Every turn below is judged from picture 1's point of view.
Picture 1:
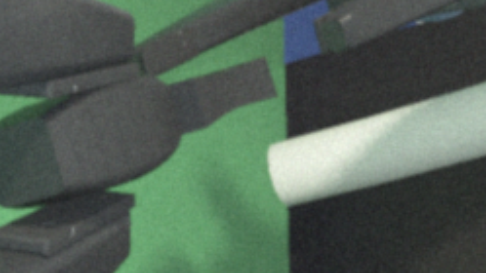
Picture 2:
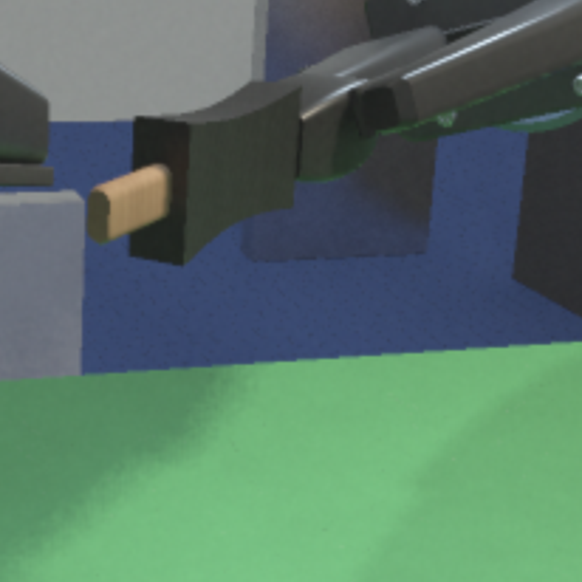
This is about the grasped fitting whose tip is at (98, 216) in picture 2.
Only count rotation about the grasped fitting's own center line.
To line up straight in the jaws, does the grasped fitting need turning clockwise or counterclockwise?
clockwise
